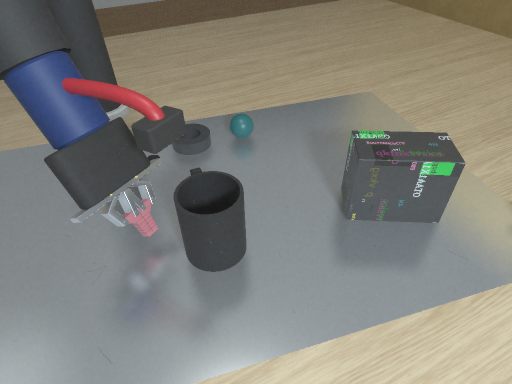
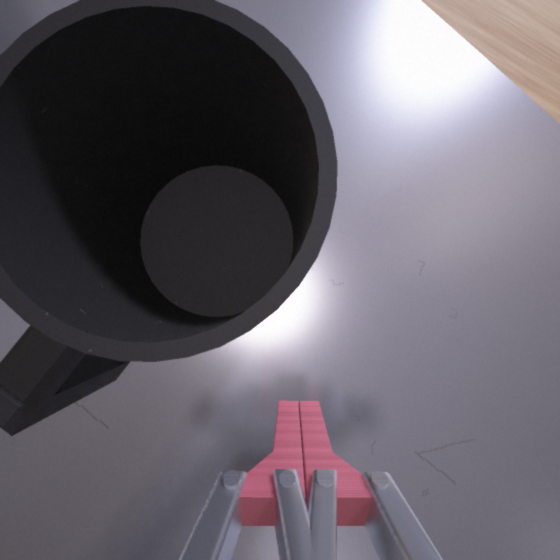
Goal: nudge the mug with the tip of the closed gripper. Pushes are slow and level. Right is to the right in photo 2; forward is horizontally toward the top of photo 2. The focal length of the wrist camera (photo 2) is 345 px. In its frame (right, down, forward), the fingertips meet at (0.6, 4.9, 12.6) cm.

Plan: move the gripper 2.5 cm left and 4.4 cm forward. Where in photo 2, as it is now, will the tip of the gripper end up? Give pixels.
(230, 292)

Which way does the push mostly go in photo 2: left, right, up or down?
up

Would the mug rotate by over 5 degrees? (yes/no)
no
